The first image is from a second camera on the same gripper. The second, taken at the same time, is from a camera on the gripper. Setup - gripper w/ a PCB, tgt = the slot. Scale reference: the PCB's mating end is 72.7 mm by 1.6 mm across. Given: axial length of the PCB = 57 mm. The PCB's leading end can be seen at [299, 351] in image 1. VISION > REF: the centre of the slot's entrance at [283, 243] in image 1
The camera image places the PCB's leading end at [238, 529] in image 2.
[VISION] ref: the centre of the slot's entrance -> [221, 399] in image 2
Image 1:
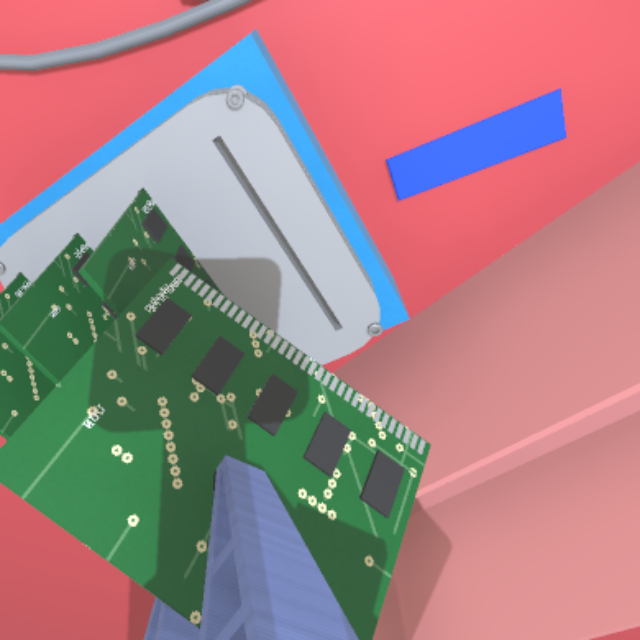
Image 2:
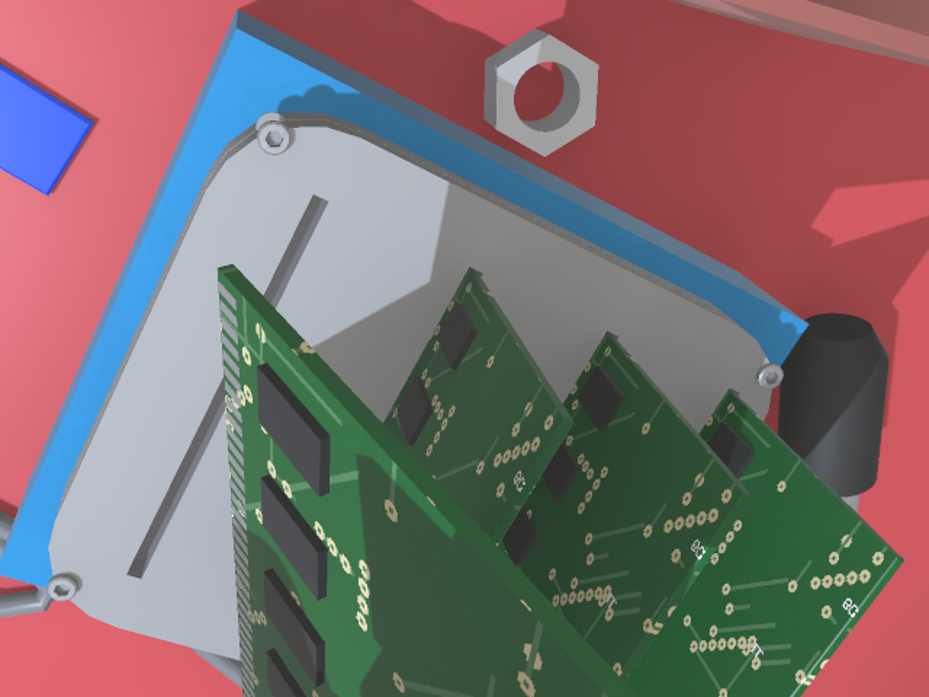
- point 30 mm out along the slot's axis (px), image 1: [283, 292]
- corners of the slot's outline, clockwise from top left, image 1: [213, 142], [220, 136], [342, 326], [335, 330]
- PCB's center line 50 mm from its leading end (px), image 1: [182, 561]
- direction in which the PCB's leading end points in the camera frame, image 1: [0.49, -0.67, 0.55]
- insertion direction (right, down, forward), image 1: [0.12, -0.53, 0.84]
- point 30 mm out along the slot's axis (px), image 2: [217, 500]
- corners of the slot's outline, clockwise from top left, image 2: [311, 197], [327, 204], [142, 576], [127, 572]
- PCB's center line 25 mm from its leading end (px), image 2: [349, 687]
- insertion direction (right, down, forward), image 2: [-0.20, -0.40, 0.89]
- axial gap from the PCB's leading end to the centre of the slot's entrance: 46.3 mm
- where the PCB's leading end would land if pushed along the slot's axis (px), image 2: [238, 363]
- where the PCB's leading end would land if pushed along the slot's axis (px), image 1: [295, 260]

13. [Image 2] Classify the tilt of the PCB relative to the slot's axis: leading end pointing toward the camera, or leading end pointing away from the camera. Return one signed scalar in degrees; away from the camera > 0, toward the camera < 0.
-11.6

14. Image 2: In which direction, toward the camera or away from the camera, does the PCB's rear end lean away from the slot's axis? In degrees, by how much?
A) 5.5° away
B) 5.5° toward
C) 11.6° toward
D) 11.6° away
D

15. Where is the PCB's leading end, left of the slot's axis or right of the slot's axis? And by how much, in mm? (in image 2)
right, 2.6 mm

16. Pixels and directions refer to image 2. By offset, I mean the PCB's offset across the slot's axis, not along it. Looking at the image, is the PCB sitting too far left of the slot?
No

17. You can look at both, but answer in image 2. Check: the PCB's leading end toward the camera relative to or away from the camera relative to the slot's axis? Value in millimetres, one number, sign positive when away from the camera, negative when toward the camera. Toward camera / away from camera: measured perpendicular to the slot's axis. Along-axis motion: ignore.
-6.4

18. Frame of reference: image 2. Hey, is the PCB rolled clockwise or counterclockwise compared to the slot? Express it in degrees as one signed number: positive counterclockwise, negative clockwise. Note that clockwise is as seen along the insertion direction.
28.8

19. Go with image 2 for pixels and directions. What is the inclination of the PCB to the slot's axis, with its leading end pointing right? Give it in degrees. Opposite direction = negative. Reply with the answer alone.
-26.3

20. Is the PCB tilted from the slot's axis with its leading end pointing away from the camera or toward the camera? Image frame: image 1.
toward

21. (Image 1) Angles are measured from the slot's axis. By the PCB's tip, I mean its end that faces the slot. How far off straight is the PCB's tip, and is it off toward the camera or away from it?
14.8°, toward the camera
